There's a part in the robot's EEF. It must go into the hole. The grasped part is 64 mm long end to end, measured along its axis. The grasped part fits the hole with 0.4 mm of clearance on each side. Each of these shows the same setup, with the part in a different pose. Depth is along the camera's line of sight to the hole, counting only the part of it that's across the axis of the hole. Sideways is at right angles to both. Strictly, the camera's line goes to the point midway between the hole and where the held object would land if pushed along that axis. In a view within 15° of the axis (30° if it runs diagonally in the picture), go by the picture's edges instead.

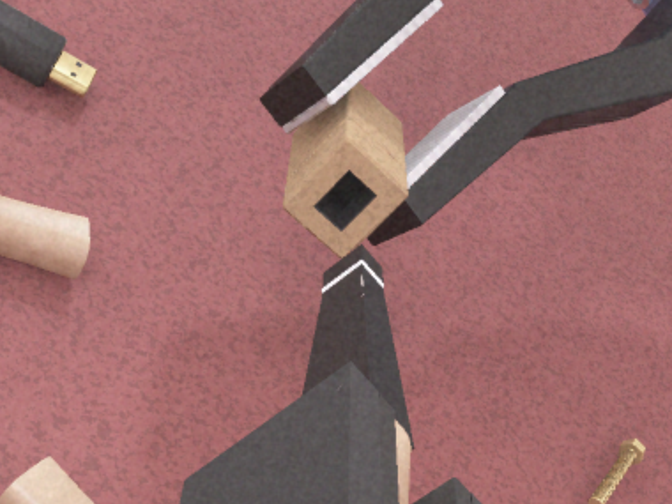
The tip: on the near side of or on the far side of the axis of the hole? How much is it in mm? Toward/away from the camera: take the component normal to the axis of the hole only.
0.4 mm to the near side
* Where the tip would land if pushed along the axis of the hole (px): x=353, y=198
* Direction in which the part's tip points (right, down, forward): [0.01, -0.55, 0.83]

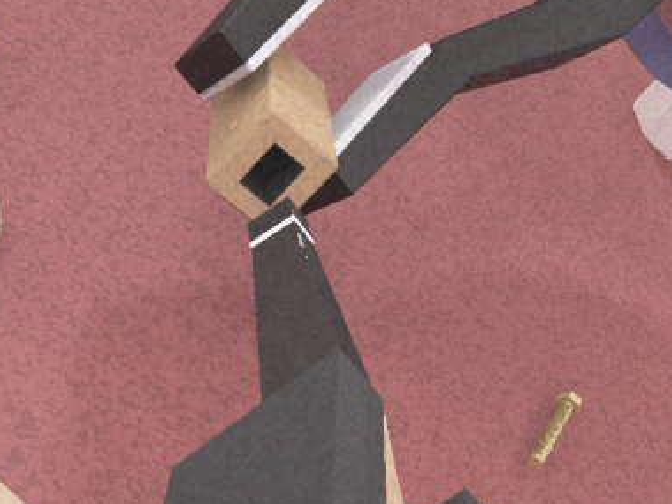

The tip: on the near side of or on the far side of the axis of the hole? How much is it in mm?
1.8 mm to the near side
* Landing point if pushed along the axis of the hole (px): x=273, y=161
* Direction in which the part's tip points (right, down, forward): [-0.16, -0.63, 0.76]

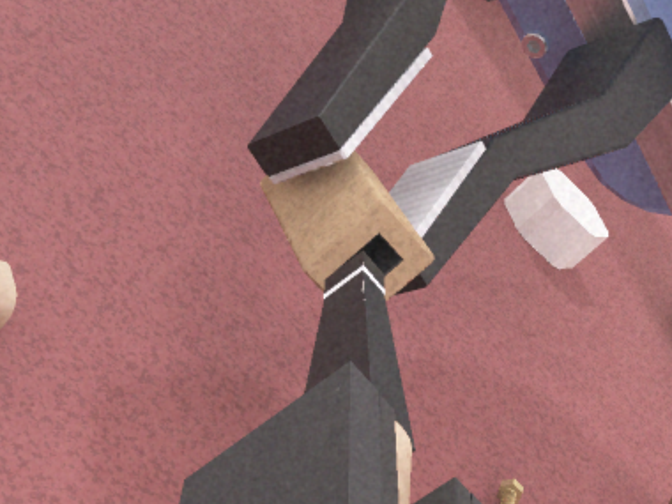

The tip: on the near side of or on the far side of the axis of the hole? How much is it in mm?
3.8 mm to the near side
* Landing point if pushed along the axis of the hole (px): x=339, y=250
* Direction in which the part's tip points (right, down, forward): [0.01, -0.54, 0.84]

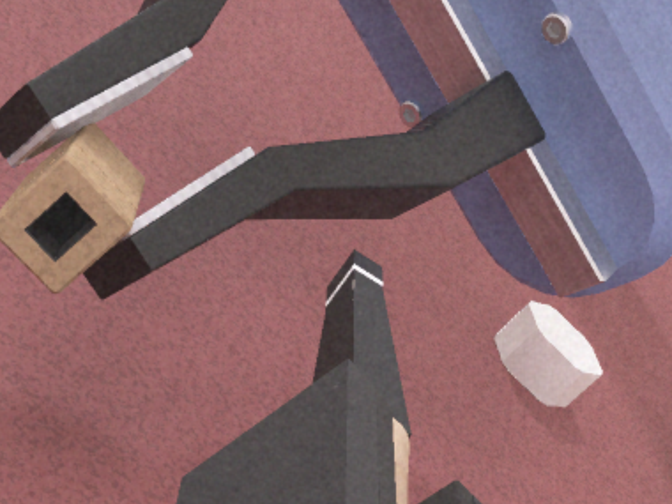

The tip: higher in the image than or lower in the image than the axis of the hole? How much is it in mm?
4.5 mm lower
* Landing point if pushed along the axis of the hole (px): x=347, y=258
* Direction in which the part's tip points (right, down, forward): [0.01, -0.54, 0.84]

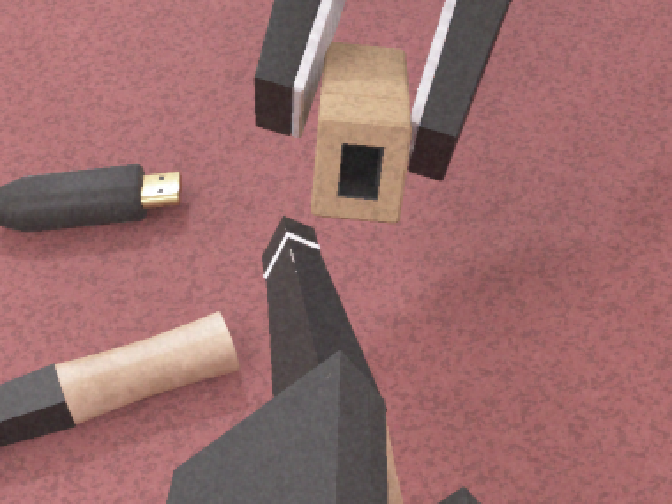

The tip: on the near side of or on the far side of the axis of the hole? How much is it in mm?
2.6 mm to the far side
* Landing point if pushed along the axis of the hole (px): x=293, y=187
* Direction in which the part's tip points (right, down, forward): [-0.14, -0.60, 0.79]

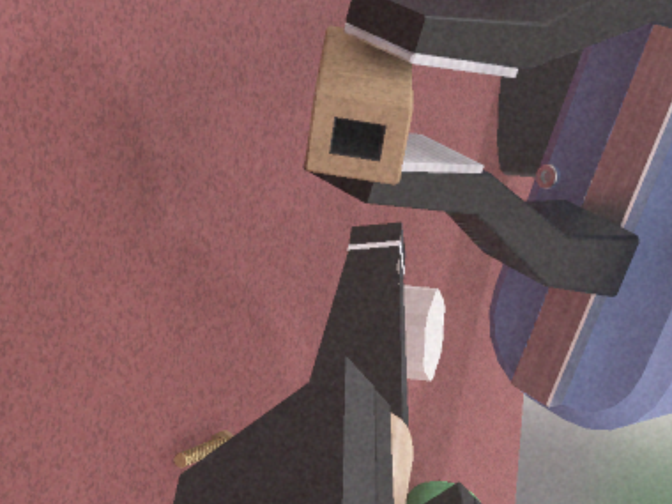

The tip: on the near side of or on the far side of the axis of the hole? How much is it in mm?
0.2 mm to the far side
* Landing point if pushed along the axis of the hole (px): x=383, y=142
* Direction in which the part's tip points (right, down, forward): [0.08, -0.62, 0.78]

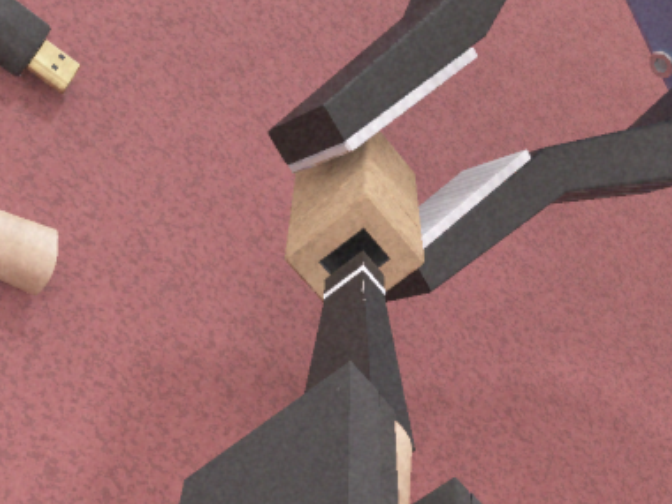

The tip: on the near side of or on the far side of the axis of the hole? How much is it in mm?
0.0 mm
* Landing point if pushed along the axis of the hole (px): x=354, y=260
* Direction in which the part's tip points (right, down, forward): [0.01, -0.54, 0.84]

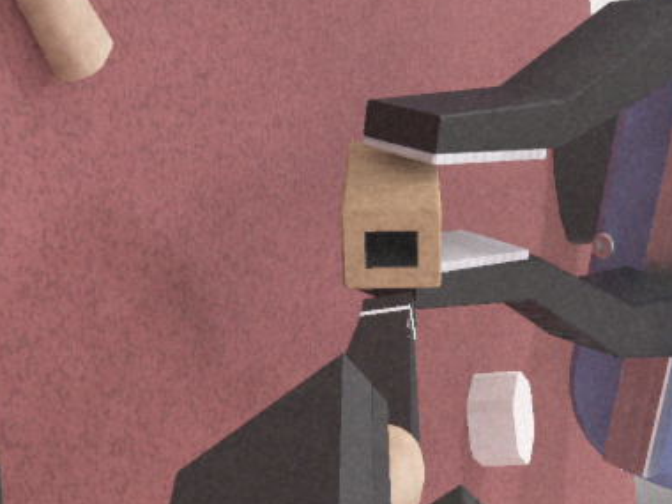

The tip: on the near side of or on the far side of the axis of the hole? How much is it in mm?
0.0 mm
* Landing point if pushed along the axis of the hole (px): x=391, y=249
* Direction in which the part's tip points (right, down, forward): [0.09, -0.47, 0.88]
